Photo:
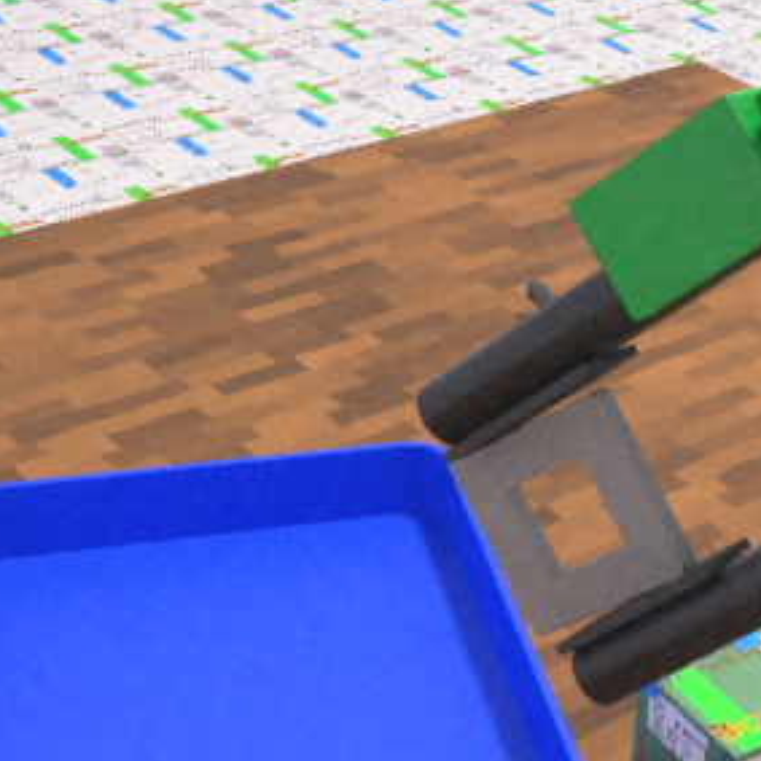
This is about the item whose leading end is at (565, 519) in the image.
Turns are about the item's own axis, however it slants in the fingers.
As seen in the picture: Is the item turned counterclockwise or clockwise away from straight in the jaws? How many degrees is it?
Clockwise, 4°

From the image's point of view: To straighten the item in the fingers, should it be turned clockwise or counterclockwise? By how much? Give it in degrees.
Counterclockwise, 4°
